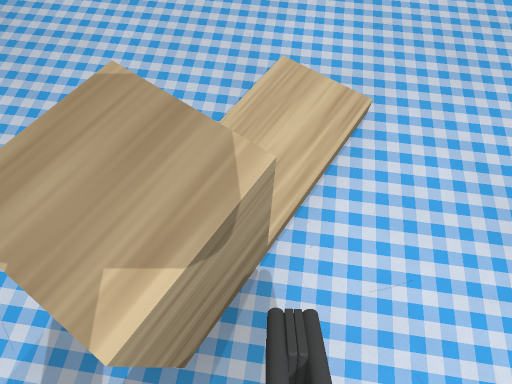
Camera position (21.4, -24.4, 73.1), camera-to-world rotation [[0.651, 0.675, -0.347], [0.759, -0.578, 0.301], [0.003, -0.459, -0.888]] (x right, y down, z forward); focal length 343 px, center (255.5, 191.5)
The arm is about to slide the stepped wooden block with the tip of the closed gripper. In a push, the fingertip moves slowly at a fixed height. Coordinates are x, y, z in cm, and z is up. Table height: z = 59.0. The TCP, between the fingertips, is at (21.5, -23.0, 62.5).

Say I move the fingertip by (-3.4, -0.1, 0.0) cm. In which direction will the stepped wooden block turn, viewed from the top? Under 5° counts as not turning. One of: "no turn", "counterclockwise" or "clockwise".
no turn

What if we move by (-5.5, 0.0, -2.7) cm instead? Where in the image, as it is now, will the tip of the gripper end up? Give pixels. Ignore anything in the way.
(192, 230)

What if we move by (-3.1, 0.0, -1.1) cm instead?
(226, 264)
